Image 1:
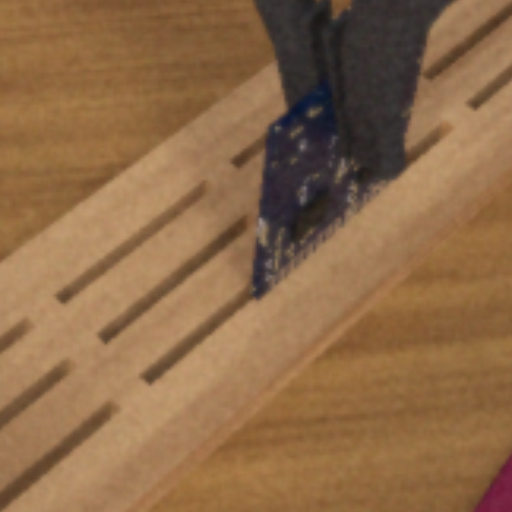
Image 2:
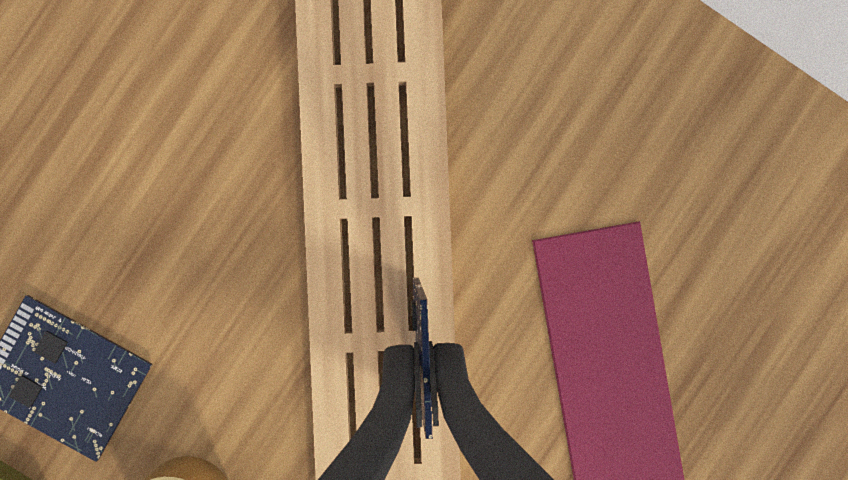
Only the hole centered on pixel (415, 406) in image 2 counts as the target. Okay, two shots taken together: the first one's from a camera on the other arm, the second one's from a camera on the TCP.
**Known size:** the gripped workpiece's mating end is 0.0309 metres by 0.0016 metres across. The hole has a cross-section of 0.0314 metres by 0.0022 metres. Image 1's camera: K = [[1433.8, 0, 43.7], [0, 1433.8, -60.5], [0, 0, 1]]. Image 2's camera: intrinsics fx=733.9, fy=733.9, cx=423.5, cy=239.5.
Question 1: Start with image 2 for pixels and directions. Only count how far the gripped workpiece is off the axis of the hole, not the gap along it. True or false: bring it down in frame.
True

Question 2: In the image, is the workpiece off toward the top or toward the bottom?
Top

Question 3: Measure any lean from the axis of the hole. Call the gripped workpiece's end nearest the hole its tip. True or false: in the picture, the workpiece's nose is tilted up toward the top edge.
True

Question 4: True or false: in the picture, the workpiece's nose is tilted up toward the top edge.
True

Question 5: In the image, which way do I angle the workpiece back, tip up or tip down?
Tip down

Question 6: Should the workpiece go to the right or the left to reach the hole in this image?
The left

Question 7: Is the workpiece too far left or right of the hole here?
right

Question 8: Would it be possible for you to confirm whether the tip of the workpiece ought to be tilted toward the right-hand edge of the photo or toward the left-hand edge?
It ought to be tilted toward the right-hand edge.

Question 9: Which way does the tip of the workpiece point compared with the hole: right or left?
Left

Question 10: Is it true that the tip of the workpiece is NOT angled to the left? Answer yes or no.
no
